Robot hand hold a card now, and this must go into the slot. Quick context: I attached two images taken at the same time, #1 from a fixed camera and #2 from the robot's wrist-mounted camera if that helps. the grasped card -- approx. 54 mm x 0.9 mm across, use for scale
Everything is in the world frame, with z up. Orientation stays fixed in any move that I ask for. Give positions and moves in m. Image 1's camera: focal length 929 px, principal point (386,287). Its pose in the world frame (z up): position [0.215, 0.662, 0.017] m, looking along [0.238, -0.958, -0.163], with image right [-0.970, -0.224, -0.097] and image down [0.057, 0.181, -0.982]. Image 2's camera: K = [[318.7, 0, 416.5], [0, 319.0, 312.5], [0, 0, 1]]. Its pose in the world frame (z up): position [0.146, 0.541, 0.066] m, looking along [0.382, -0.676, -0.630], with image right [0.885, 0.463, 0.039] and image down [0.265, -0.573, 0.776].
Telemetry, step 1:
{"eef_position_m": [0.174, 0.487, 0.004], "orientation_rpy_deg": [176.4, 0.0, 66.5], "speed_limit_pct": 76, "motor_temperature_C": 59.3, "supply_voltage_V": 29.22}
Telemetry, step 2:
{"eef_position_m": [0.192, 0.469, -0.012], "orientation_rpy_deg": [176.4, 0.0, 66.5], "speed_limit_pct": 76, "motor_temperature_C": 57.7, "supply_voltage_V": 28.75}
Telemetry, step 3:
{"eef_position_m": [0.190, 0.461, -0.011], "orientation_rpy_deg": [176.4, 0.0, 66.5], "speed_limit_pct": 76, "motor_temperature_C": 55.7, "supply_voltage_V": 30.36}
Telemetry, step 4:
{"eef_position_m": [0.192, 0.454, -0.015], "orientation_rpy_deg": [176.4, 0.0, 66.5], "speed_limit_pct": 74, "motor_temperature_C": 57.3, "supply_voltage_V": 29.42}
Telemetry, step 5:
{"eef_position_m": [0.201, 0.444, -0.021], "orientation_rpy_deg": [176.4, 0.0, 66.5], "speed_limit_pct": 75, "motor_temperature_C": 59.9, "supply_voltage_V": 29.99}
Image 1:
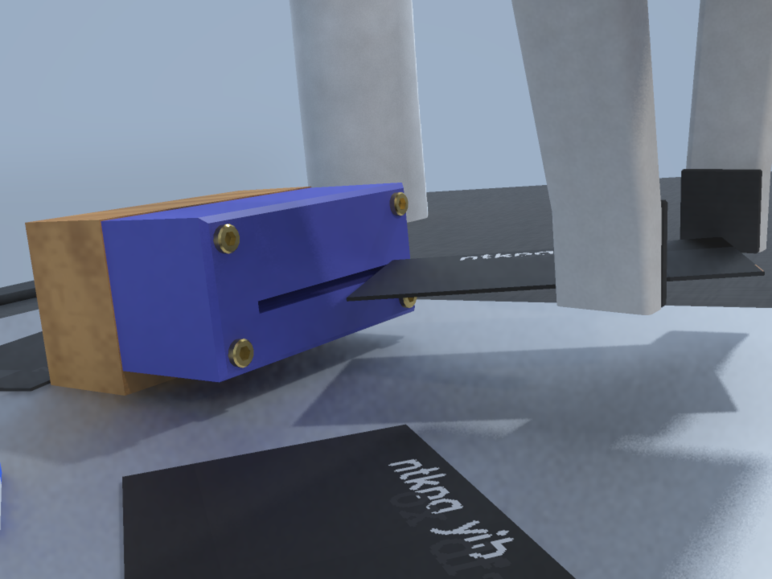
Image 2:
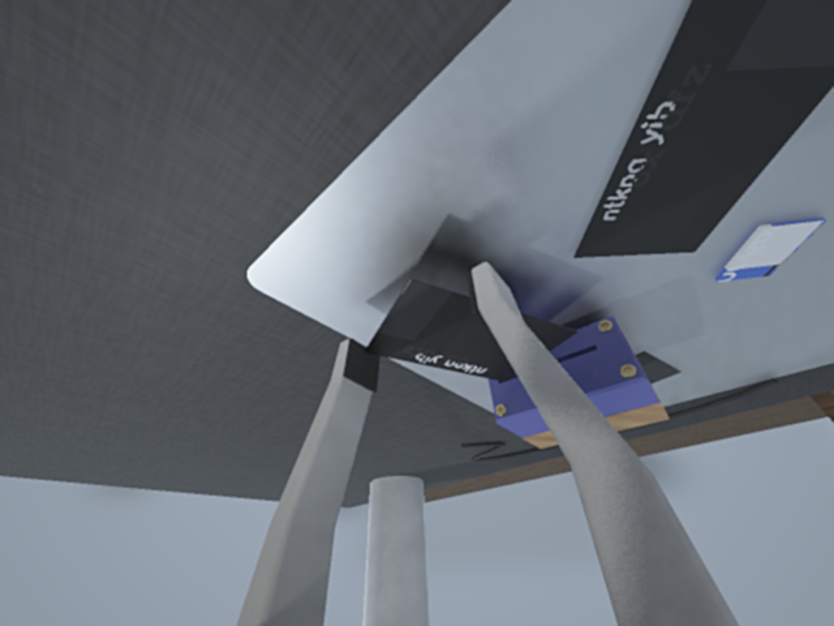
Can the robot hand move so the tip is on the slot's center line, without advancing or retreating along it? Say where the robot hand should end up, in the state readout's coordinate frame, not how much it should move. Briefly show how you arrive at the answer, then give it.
Now at [0.201, 0.444, -0.021]
Move by [0.000, -0.001, -0.002]
x: 0.201 + 0.000 = 0.201
y: 0.444 - 0.001 = 0.443
z: -0.021 - 0.002 = -0.023
Answer: [0.201, 0.443, -0.023]
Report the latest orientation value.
[176.4, 0.0, 66.5]
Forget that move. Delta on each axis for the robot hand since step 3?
[0.011, -0.017, -0.010]
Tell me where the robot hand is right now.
[0.201, 0.444, -0.021]
